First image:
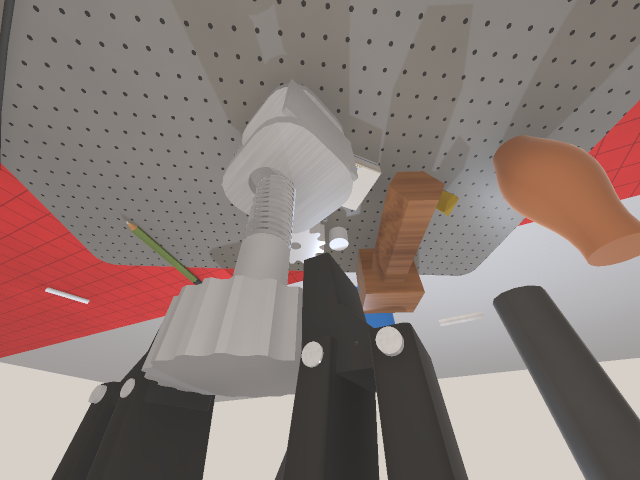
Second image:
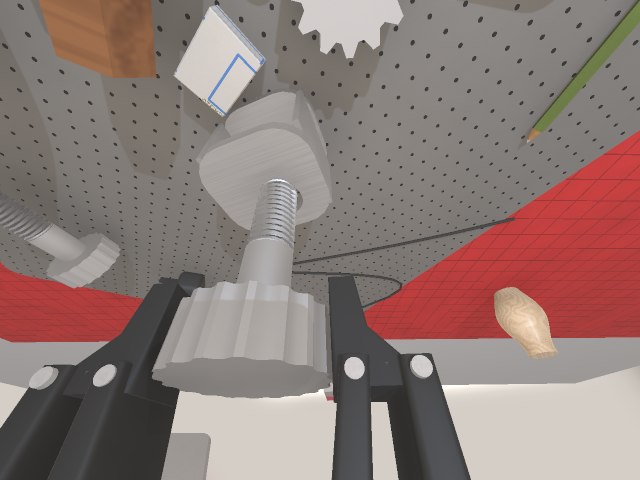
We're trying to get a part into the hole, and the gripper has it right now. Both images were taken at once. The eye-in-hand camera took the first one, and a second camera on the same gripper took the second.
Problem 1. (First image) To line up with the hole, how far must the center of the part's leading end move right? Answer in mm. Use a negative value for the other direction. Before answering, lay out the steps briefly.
Tip at (276, 190), hole at (268, 184)
Gap along the axis ≈ 0.1 mm
Pushed straight in, it lands at (276, 189)
Its miss has a component of 8.7 px right
Scale that way ≈ 2.01 px/mm
Offset = 8.7 / 2.01 = 4.3 mm
Answer: -4.3
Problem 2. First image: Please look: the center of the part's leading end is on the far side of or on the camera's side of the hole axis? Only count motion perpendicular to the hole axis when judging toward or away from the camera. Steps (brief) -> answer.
The first image: tip at (276, 190), hole at (268, 184)
The second image: tip at (279, 193), hole at (283, 200)
Let g be the gap along the axis, d the offset away from the first image's camera, and s the offset to the right in the first image
s ≈ 4.3 mm
In the first image it looks 1.5 mm out along the axis: 0.59 g + 0.81 d - 0.02 s = 1.5
In the second image it looks -2.8 mm out along the axis: 0.63 g - 0.68 d - 0.38 s = -2.8
Solving: g = 0.1 mm, d = 1.9 mm
Answer: far side
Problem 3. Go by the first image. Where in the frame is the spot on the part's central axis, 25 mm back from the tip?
(270, 223)
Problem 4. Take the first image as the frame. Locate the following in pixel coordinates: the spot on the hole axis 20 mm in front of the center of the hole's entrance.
(263, 210)
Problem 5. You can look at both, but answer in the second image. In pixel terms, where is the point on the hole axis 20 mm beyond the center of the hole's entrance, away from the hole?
(280, 226)
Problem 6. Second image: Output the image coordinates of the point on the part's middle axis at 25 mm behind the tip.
(273, 227)
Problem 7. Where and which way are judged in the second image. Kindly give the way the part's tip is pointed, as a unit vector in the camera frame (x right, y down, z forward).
[-0.01, -0.74, 0.67]
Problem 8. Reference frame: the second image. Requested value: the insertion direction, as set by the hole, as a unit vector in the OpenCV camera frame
[-0.01, -0.74, 0.67]
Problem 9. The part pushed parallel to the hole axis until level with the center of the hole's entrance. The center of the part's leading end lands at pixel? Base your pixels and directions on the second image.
(279, 193)
